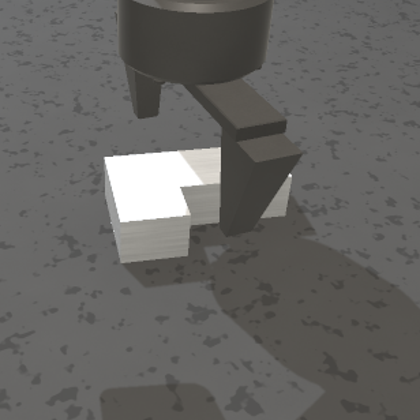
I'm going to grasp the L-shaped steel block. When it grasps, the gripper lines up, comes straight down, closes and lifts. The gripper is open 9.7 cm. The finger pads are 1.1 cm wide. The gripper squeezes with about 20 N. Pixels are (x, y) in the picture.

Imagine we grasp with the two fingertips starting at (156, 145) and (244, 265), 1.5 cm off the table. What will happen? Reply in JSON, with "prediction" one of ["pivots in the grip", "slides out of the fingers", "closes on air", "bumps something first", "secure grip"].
{"prediction": "secure grip"}
